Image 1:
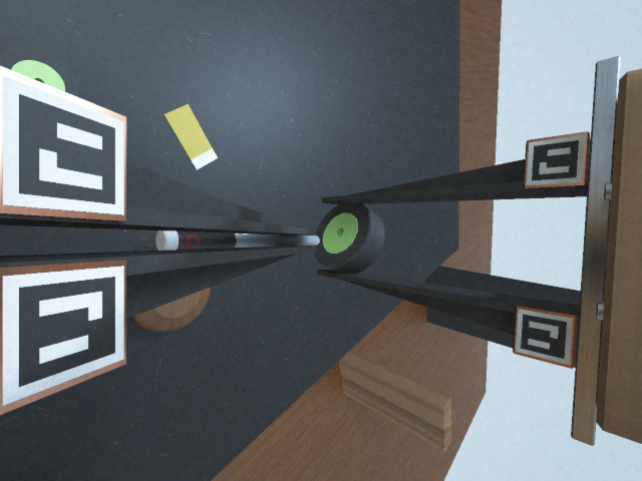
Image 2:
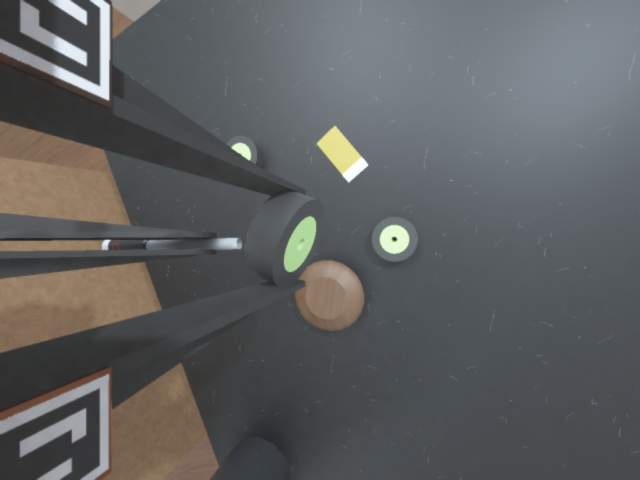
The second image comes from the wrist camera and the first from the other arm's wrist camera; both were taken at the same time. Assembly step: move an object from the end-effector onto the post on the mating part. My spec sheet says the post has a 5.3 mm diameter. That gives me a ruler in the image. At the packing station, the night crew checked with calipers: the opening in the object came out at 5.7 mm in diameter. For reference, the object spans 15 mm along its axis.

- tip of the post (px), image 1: [315, 240]
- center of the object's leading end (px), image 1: [339, 232]
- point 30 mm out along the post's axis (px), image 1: [348, 240]
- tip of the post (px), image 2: [239, 243]
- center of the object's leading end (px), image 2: [273, 232]
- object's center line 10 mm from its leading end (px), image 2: [292, 240]
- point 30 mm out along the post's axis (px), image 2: [299, 241]
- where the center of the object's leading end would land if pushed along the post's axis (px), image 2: [237, 233]
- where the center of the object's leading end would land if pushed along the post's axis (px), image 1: [318, 232]

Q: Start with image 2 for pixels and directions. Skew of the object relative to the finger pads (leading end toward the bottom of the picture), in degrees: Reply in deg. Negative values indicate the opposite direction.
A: -21

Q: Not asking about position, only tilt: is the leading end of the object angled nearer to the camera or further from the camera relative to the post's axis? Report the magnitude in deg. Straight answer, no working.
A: further, 7°

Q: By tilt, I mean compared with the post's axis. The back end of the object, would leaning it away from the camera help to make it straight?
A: Yes

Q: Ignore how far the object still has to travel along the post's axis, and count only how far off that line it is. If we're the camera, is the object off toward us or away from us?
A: toward us

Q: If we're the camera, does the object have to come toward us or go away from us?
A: away from us

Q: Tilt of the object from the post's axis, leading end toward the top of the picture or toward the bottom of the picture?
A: up

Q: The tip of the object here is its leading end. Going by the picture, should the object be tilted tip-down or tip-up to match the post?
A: tip-down
